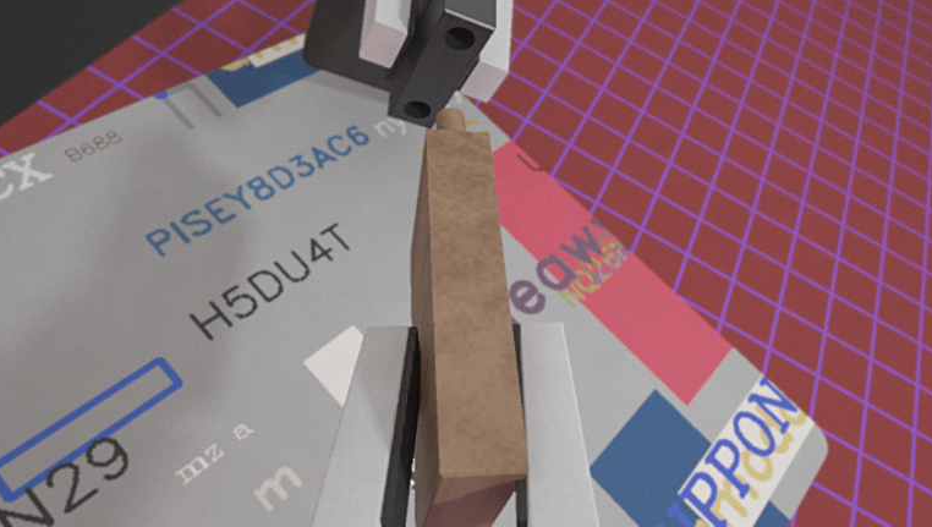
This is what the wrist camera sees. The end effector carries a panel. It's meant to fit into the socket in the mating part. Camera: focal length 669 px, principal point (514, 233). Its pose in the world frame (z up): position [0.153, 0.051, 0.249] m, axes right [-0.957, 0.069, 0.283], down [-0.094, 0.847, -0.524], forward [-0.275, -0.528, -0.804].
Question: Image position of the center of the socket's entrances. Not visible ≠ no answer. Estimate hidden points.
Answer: (437, 76)
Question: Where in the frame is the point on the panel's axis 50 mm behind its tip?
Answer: (454, 355)
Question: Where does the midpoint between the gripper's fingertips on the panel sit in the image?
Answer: (466, 349)
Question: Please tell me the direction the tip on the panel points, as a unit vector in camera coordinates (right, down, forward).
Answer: [-0.11, -0.80, 0.59]
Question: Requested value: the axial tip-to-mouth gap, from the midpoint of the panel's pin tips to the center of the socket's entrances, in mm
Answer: 20.4 mm
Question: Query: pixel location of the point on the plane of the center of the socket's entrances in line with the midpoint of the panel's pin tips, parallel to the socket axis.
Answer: (446, 92)
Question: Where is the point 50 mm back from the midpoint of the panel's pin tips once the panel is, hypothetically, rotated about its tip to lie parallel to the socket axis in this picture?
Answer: (432, 367)
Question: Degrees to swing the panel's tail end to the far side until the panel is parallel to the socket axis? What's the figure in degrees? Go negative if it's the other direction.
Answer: 6
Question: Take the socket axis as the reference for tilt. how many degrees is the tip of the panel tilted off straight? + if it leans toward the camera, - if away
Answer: -6°
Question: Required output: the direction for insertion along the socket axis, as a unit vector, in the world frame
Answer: [-0.05, -1.00, 0.04]
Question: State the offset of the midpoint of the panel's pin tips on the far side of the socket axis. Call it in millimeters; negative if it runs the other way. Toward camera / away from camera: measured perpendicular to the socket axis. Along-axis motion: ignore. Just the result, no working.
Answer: 5.1
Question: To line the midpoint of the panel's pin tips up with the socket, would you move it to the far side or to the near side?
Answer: Near side
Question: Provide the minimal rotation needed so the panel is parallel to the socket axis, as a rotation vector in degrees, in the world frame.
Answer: [-7, 0, -4]
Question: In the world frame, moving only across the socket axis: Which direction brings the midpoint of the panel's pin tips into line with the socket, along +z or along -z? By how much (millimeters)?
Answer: +z, 4.6 mm
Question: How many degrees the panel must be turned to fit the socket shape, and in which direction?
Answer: 16° clockwise
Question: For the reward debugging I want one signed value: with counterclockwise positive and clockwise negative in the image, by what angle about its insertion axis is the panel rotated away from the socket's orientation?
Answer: 16°
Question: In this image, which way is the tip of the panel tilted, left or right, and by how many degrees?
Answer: Left, 5 degrees
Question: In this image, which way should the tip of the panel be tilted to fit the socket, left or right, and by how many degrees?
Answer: Right, 5 degrees
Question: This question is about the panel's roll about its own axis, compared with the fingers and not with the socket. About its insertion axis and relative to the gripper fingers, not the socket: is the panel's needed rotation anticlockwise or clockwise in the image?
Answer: anticlockwise
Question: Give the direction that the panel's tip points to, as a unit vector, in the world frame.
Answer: [0.02, -1.00, -0.08]
